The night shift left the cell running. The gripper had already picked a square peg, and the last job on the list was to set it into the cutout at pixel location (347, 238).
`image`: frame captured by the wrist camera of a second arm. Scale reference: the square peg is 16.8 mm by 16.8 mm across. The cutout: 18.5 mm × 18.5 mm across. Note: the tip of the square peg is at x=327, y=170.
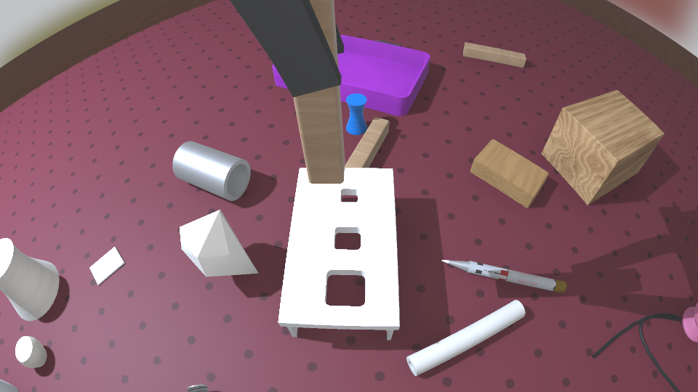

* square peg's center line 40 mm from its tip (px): x=319, y=106
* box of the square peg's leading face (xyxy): [308, 158, 345, 184]
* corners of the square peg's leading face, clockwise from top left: x=311, y=158, x=345, y=158, x=343, y=184, x=308, y=184
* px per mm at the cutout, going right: 1.4
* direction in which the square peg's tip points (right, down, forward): [0.04, 0.61, 0.79]
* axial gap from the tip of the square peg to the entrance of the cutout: 88.3 mm
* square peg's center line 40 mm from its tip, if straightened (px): x=321, y=106
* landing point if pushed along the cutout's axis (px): x=336, y=257

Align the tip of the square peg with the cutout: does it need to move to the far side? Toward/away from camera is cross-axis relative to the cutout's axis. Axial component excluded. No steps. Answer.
yes

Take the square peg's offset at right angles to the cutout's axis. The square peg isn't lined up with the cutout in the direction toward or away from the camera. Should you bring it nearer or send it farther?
Farther

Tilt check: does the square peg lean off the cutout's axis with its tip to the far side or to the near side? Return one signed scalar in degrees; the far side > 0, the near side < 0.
0.3
